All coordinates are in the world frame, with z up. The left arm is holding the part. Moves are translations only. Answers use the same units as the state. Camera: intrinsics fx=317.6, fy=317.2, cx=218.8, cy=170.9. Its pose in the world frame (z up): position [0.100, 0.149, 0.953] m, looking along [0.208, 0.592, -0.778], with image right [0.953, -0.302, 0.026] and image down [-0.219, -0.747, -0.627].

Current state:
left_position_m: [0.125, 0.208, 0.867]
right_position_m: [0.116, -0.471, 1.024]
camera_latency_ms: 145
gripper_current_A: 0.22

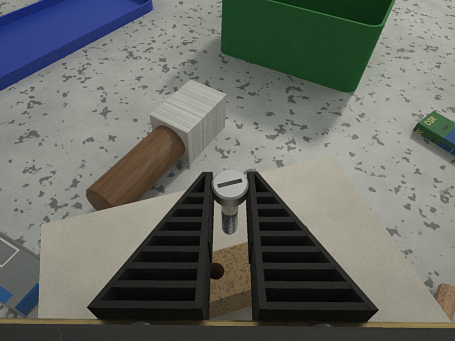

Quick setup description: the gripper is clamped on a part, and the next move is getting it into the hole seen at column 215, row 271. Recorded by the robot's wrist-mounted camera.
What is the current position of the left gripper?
[0.125, 0.208, 0.867]
